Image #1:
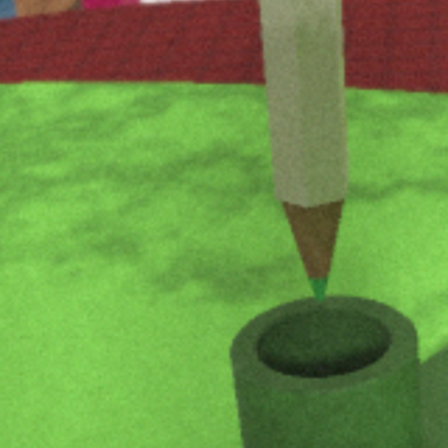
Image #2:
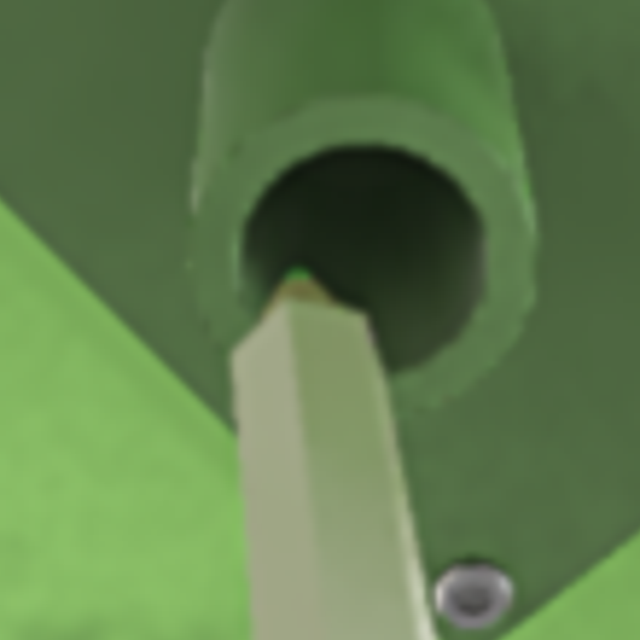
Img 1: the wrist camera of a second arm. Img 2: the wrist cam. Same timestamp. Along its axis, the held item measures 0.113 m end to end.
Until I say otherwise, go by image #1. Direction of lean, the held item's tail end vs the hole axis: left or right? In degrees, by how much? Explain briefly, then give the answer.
Leading end at (319, 299)
30 mm back along its center line: (305, 80)
If it were straight, that would be at (300, 75)
The difference has a component of 4.6 px right
At about 8.89 px/mm, that's 4.6 / 8.89 = 0.5 mm
Its tail end leans asin(0.5 / 30) = 1° that way, so its leading end points left
So: Right, 1 deg
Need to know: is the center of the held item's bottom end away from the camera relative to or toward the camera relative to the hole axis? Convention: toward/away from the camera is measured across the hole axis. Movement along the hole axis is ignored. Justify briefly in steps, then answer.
Image #1: leading end at (319, 299), hole at (323, 340)
Image #2: leading end at (296, 277), hole at (363, 263)
Let g be the gap along the axis, d the offset away from image #1's camera, and s the offset to the right in image #1
s ≈ 0.0 mm
In image #1 it looks 5.1 mm out along the axis: 0.86 g + 0.52 d = 5.1
In image #2 it looks -4.4 mm across the axis (right is positive): -0.99 d + 0.11 s = -4.4
Solving: g = 3.2 mm, d = 4.4 mm
So: Away
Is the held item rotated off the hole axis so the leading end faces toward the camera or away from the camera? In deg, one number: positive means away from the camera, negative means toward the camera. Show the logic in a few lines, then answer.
If it were straight, the held item would be seen about 61° from end-on
It's seen about 58° from end-on
Its tail end leans 61 - 58 = 3° toward the camera, so its leading end points away from the camera
So: 3
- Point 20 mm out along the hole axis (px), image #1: (310, 194)
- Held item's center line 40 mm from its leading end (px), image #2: (331, 540)
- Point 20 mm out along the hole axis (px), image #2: (368, 382)
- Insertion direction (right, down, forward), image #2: [-0.07, -0.45, 0.89]
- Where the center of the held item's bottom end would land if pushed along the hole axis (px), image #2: (297, 259)
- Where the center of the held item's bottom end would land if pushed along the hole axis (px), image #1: (321, 322)
